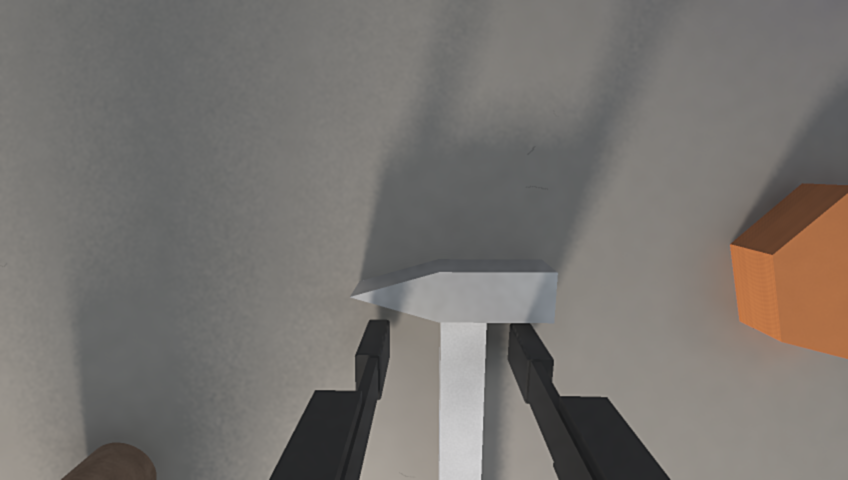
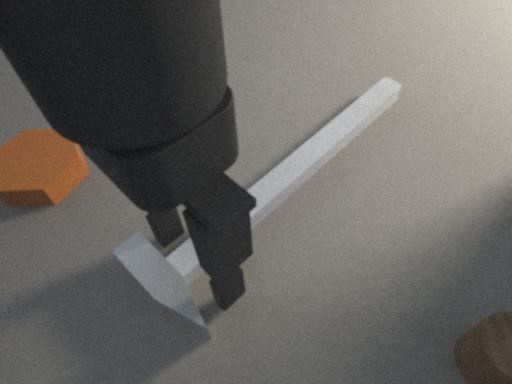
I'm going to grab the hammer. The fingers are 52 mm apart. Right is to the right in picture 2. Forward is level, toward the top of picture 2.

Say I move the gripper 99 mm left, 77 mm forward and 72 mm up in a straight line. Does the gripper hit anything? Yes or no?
No
